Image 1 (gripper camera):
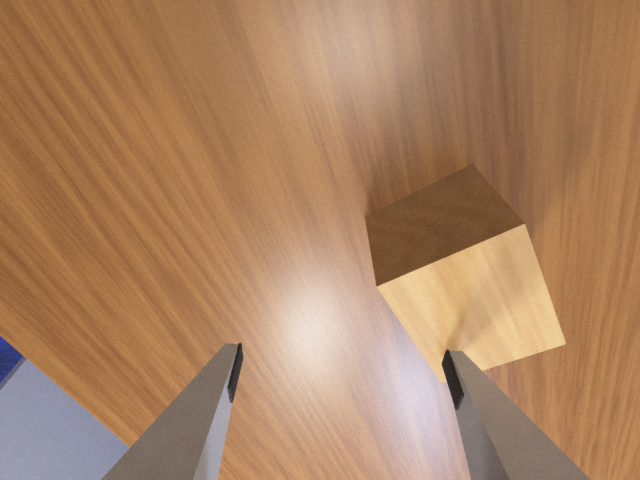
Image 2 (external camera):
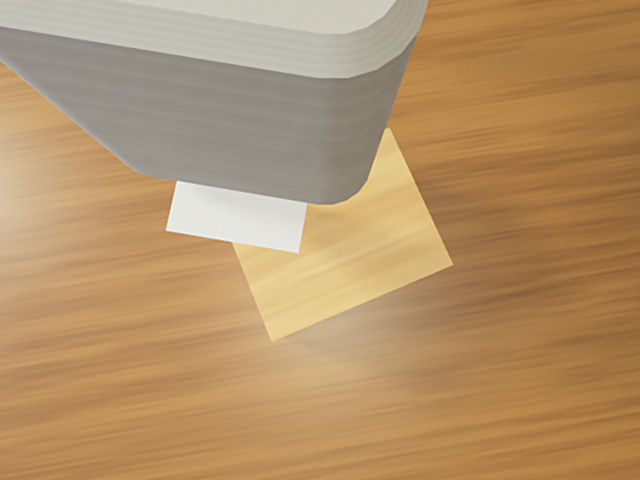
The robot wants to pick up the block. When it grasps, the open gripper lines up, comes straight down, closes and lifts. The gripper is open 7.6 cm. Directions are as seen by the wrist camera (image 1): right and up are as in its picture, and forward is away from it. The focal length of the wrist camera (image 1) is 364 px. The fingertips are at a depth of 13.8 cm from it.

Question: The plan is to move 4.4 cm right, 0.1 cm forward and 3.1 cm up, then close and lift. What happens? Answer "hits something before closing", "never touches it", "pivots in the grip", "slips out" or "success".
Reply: success
